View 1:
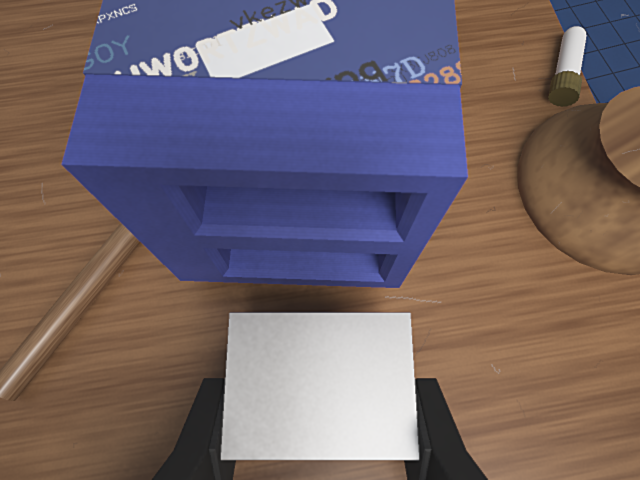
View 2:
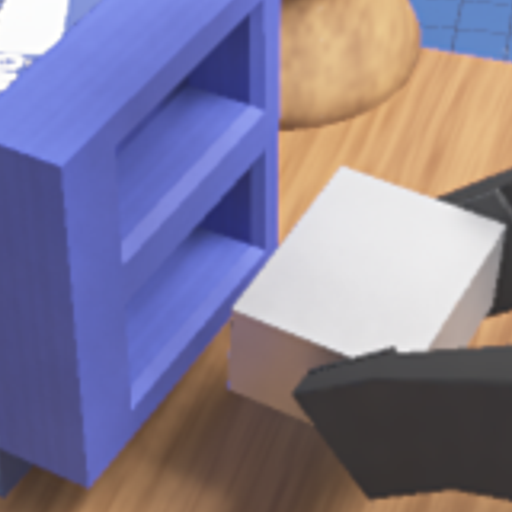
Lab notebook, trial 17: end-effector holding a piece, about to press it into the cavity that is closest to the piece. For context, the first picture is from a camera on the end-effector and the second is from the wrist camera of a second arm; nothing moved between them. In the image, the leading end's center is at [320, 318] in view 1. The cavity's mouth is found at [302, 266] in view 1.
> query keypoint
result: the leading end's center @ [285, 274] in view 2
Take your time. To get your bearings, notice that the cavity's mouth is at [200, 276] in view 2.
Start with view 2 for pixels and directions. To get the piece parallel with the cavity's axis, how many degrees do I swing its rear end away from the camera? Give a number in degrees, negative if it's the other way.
-4
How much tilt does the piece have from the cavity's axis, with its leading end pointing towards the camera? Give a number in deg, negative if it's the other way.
4
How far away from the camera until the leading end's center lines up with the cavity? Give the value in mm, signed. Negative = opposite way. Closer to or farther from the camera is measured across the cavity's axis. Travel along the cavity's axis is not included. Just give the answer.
-2.1
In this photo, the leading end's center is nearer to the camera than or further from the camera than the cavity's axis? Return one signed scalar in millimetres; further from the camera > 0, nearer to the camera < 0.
2.1
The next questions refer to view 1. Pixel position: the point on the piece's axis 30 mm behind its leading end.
[320, 445]
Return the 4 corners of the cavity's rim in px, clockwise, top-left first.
[212, 251], [388, 256], [378, 279], [228, 274]
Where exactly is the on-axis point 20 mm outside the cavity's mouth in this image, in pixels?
[298, 340]
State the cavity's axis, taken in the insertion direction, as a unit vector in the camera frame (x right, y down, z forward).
[0.03, -0.93, 0.36]
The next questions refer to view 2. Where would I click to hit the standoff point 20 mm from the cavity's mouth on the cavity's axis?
[299, 313]
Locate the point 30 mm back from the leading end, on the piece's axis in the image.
[442, 335]
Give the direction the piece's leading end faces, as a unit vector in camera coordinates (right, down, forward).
[-0.86, -0.32, 0.39]
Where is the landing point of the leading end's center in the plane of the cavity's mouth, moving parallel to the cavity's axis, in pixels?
[214, 248]
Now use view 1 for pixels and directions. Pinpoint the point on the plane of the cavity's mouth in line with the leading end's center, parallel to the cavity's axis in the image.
[321, 264]
